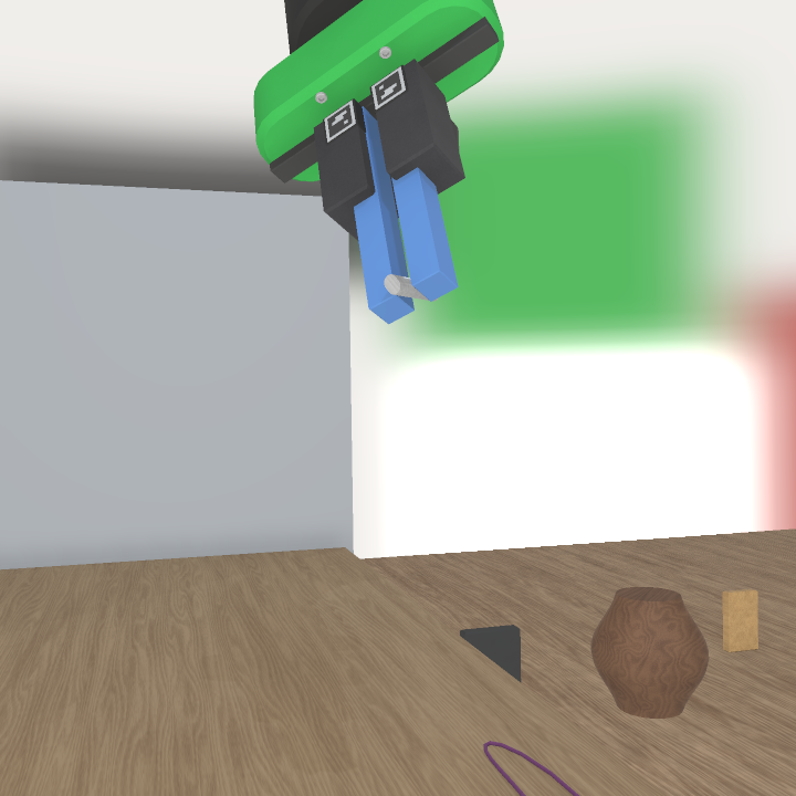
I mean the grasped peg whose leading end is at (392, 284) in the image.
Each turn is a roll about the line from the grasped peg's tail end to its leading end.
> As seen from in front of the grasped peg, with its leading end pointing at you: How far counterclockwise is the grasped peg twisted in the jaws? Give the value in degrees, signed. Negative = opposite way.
+18
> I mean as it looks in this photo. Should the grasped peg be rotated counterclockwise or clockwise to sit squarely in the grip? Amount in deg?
Clockwise, 18 degrees
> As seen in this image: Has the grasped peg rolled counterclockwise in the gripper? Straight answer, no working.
Yes
